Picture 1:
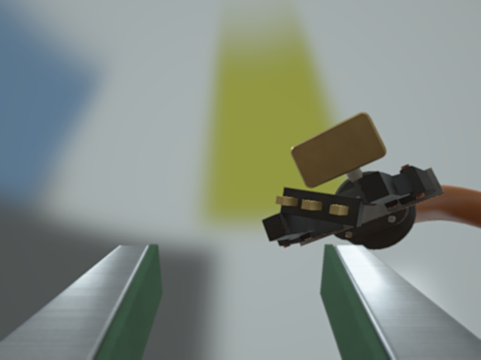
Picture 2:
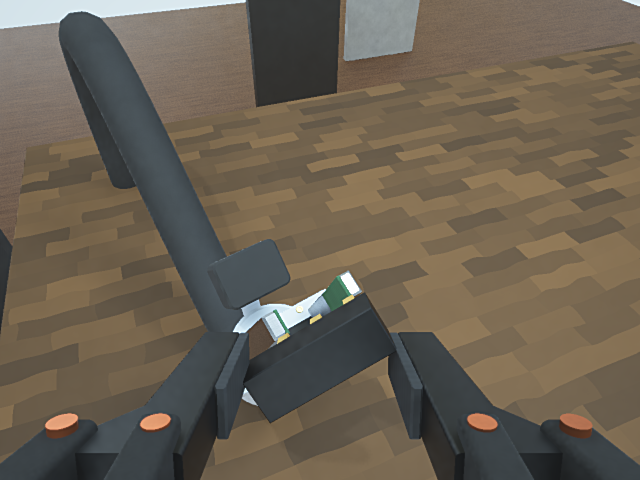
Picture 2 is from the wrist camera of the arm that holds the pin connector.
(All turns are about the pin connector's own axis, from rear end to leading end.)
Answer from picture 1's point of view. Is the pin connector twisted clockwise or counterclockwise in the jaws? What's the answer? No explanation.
clockwise
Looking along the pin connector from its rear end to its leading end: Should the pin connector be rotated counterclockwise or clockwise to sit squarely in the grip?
clockwise
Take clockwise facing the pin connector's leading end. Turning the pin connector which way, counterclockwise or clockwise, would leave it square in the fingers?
counterclockwise
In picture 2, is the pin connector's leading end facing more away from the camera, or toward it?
away
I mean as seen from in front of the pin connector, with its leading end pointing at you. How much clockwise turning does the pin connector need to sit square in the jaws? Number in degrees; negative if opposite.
-31
